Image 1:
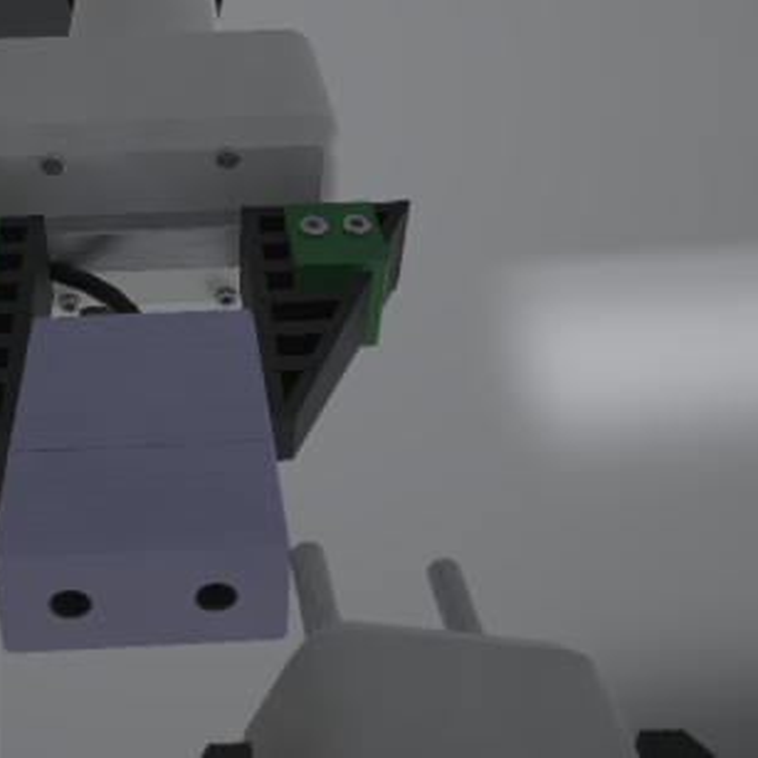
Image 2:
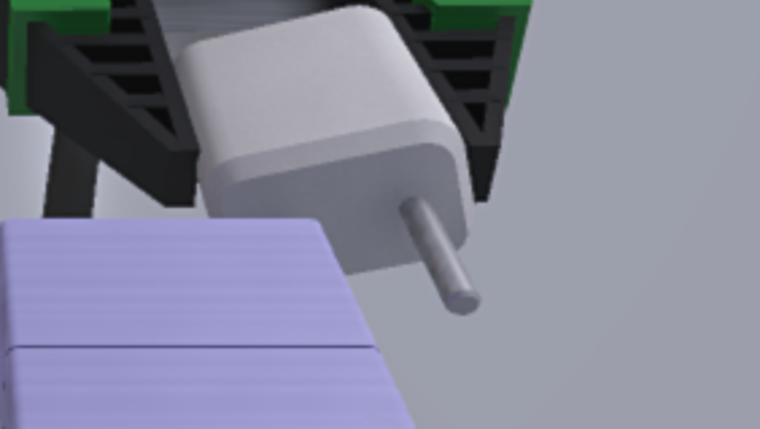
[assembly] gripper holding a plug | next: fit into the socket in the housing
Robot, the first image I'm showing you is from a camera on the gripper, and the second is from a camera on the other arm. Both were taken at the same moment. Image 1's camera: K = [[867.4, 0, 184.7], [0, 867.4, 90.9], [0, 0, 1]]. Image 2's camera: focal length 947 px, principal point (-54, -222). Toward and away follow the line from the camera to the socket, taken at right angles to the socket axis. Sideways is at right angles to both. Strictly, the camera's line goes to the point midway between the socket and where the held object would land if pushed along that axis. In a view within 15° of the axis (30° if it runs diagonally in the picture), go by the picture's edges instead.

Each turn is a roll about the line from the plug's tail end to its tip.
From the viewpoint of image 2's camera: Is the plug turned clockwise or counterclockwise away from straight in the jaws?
counterclockwise
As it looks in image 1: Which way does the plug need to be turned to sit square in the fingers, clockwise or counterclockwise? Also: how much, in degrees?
19 degrees counterclockwise
